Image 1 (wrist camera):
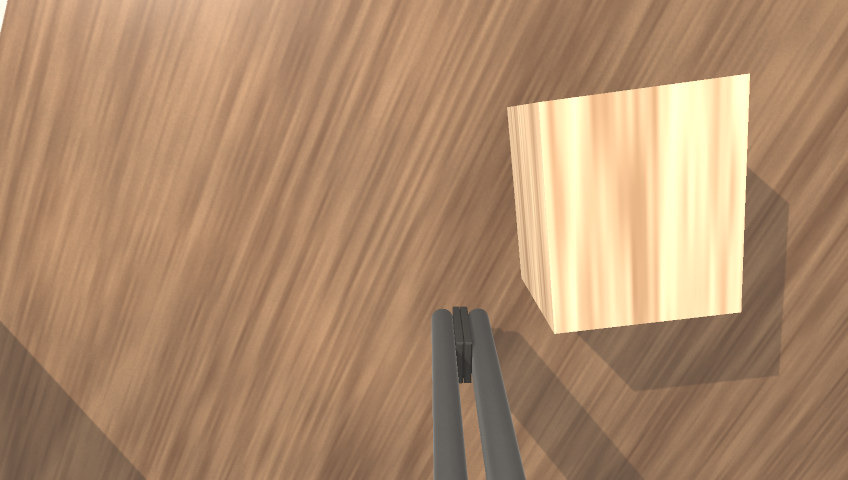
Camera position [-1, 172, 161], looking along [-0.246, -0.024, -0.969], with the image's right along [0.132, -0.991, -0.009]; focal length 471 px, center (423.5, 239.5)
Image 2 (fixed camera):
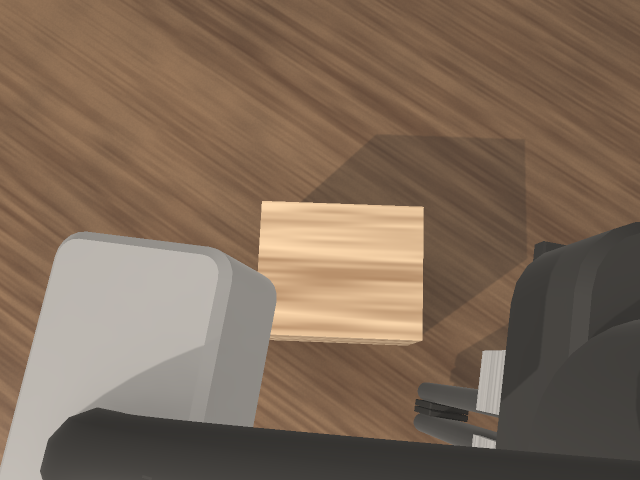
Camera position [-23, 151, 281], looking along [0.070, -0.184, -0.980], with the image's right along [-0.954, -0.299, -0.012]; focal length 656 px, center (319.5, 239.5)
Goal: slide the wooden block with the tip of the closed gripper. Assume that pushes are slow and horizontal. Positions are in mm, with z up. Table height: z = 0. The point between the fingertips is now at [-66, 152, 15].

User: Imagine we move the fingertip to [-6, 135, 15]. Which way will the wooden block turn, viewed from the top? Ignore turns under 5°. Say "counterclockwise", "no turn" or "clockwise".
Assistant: clockwise

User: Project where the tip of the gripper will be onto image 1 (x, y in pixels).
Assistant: [545, 151]

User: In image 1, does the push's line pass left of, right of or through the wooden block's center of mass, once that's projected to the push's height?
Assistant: Left of it
